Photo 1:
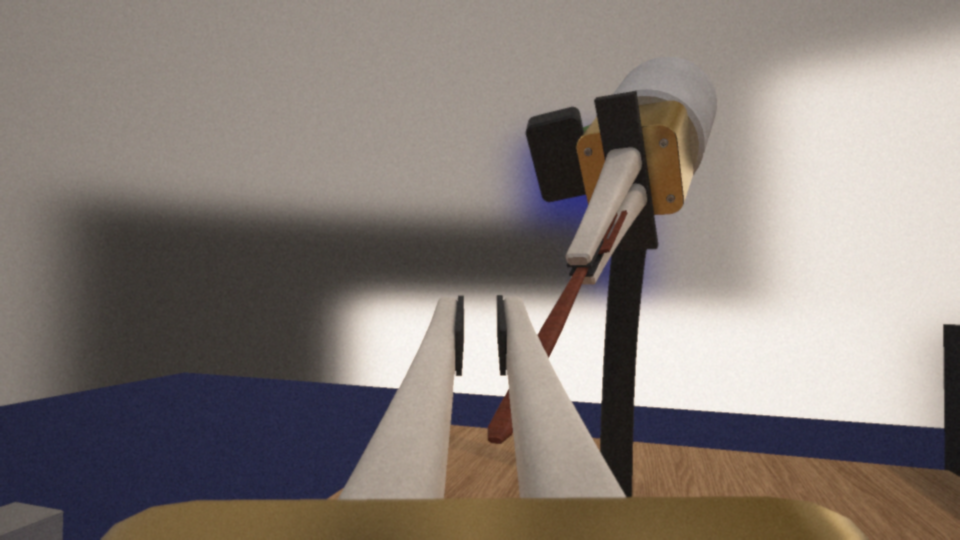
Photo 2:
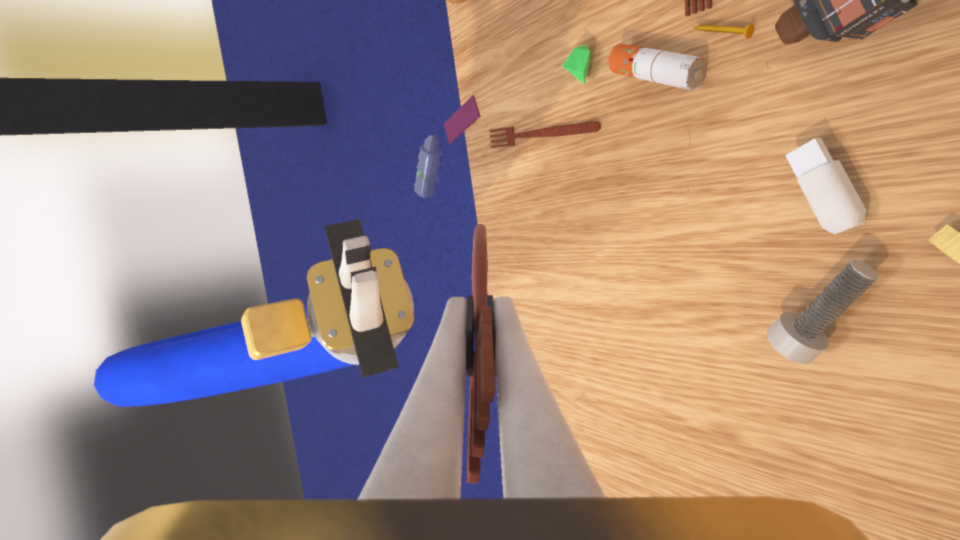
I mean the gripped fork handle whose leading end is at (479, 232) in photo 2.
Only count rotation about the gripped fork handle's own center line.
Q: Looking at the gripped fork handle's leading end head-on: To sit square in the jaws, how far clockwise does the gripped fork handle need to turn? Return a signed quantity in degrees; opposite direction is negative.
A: 9

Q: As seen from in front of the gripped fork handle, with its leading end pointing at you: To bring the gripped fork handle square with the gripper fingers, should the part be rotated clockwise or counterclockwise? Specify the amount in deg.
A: 9° clockwise

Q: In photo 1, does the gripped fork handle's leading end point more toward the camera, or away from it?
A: toward
